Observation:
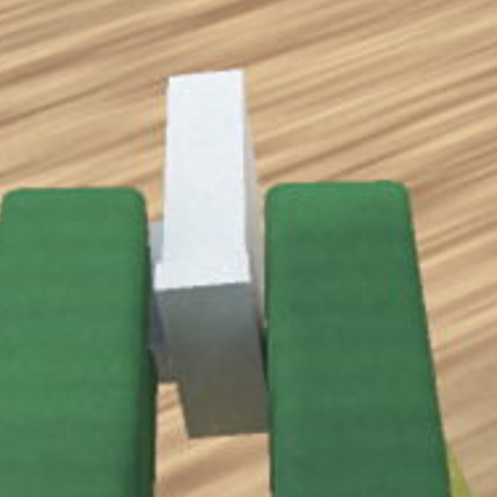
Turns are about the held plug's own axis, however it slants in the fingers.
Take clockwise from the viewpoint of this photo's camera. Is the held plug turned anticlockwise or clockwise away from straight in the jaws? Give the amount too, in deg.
anticlockwise, 5.9 degrees
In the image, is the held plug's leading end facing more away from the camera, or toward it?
away
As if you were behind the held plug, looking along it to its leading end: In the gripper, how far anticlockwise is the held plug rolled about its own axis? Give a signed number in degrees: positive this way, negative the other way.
5.9
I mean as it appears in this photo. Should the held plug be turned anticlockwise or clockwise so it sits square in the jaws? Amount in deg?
clockwise, 5.9 degrees
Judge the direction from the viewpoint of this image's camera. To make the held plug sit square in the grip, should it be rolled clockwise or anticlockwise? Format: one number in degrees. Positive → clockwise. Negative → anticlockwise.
5.9
